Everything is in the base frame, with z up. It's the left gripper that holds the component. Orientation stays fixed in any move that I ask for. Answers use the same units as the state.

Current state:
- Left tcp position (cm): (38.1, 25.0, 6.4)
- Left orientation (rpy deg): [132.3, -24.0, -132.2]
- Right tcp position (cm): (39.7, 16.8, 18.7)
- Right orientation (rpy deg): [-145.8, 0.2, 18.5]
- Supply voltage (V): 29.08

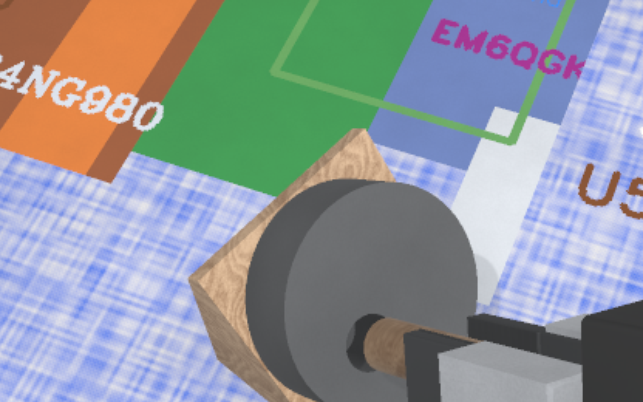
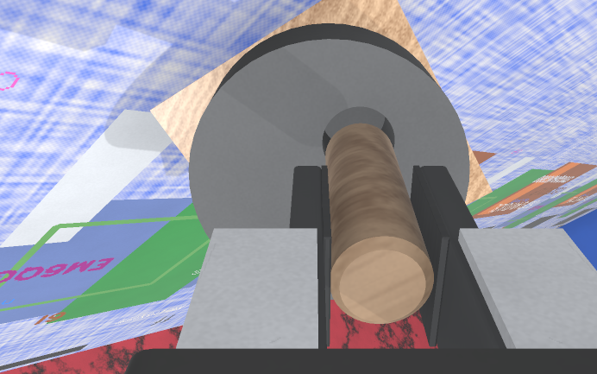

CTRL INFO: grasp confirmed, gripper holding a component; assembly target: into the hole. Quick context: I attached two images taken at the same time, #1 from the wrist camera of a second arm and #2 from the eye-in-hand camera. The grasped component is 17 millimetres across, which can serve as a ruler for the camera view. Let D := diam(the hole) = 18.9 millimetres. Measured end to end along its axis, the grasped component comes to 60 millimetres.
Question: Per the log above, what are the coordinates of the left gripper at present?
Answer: (38.1, 25.0, 6.4)
